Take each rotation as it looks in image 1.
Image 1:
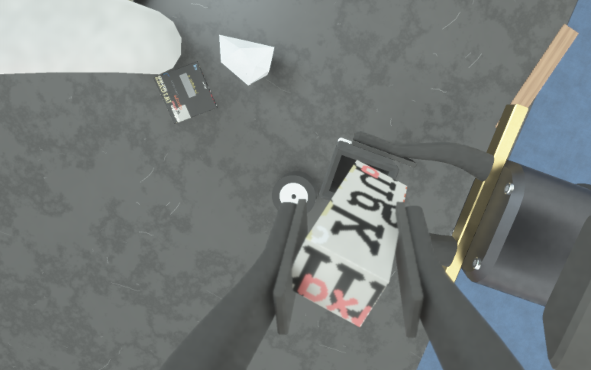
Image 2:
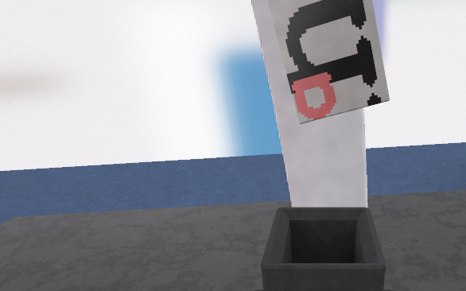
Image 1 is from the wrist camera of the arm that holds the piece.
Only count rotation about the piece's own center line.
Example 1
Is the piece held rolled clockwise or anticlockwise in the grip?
Clockwise
